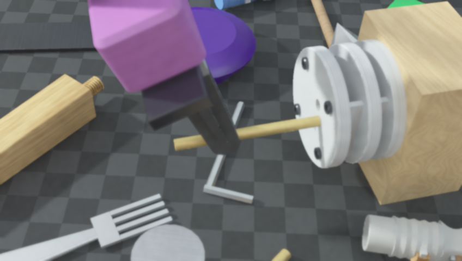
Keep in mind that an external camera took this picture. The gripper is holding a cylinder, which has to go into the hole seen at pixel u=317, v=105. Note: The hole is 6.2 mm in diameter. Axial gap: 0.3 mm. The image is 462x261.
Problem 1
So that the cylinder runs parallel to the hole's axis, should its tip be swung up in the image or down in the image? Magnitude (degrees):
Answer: 1° down

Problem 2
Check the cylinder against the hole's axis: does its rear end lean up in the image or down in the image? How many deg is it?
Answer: 1° down

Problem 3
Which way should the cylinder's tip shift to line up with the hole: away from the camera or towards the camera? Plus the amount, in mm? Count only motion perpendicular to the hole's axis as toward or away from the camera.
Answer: 1.3 mm towards
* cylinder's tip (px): [318, 120]
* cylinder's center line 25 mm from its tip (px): [270, 129]
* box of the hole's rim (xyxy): [315, 98, 320, 111]
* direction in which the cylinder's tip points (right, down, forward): [0.97, -0.16, 0.16]
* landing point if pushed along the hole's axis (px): [319, 120]
